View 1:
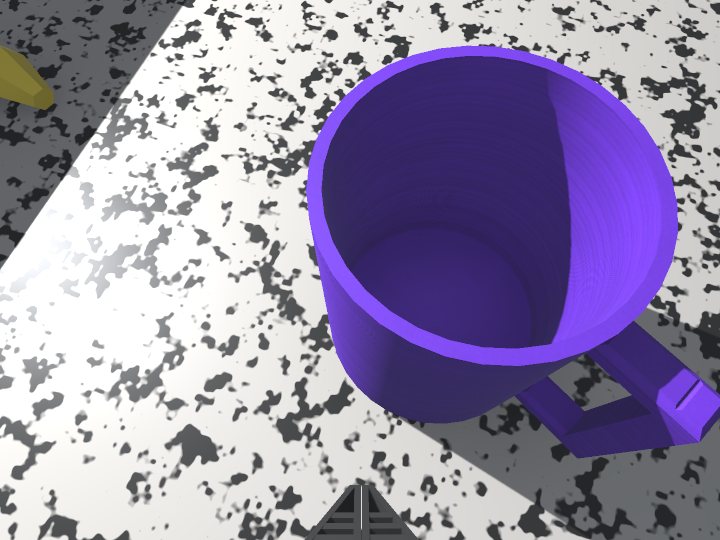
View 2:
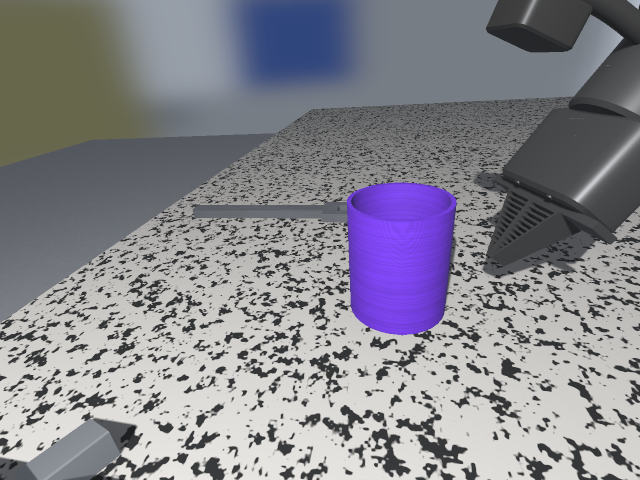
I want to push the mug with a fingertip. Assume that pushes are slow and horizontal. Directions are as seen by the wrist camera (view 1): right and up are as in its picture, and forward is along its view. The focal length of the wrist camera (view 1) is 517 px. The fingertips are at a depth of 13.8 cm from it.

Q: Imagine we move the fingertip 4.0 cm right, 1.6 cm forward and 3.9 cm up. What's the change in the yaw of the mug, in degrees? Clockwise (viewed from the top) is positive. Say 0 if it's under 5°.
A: -17

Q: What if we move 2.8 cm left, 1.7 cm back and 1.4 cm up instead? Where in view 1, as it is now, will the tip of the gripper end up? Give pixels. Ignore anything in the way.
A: (243, 483)
